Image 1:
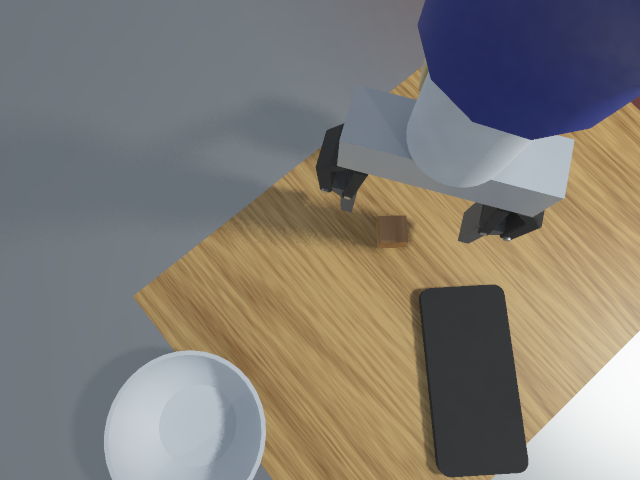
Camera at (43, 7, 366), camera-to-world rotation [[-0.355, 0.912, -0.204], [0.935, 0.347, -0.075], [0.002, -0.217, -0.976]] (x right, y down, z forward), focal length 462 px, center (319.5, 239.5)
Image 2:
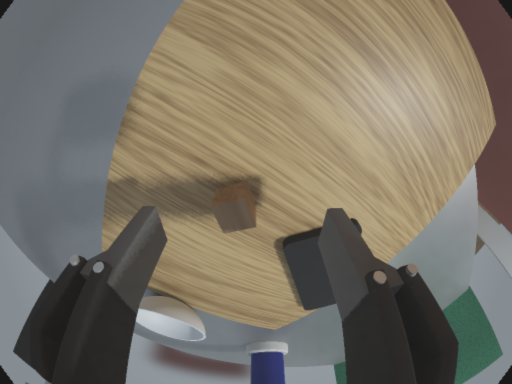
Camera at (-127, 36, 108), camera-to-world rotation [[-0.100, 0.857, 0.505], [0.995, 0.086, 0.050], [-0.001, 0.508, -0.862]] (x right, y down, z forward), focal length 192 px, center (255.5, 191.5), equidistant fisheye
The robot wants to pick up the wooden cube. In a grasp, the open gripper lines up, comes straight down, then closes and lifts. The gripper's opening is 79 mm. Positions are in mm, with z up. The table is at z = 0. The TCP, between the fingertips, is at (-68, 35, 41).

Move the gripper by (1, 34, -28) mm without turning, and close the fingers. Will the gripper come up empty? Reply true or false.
true

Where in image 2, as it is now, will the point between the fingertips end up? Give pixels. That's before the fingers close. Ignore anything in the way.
(298, 202)

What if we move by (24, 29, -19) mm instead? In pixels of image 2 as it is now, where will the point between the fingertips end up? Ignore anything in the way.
(286, 239)

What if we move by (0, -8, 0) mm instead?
(221, 226)
